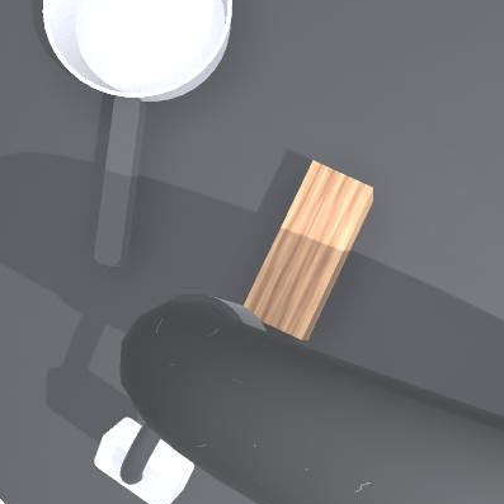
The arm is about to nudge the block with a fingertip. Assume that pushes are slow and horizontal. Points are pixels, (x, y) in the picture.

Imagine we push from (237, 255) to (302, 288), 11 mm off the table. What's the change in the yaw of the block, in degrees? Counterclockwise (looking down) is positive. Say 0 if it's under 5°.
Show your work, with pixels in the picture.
In the picture, it goes mostly right.
The center of mass is at (310, 253).
The push's line passes below the center of mass.
Pushing right, below the center of mass, turns it counterclockwise.
Answer: 35
